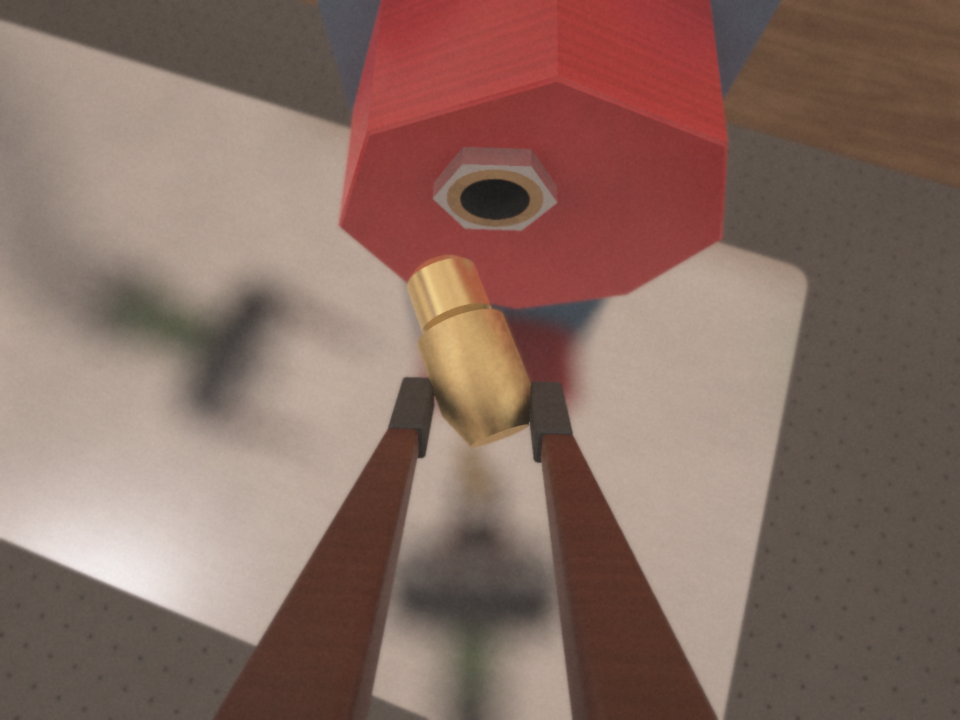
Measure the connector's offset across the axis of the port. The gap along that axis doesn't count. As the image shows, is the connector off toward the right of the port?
No
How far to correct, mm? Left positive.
-11.0 mm
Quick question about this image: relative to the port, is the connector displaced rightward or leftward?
It's displaced leftward.
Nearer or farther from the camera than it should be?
farther
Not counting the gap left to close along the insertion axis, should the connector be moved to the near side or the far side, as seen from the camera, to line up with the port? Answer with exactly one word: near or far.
near
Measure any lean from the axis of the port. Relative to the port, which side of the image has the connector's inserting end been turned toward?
Left
